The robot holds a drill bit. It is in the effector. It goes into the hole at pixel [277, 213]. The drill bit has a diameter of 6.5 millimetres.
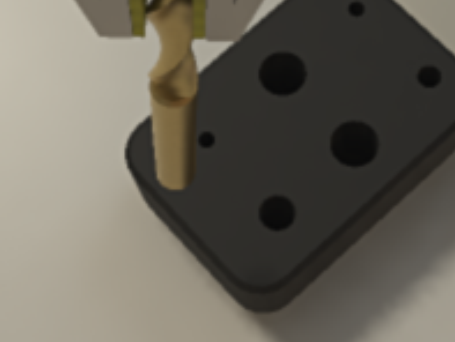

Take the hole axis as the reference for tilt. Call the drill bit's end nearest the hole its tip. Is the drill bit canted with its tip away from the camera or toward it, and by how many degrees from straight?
Tip toward the camera, 2°
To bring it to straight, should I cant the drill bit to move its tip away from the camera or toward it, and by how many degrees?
Tip away from the camera, 2°
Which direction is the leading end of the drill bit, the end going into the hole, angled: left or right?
left
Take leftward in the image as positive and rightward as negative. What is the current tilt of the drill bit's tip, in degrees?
6°
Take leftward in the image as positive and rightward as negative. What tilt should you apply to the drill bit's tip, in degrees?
-6°
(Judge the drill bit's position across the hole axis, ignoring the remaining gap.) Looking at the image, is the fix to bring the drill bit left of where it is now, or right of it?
The fix is to bring it right.
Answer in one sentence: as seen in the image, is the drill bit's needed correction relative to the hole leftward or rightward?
Its needed correction is rightward.
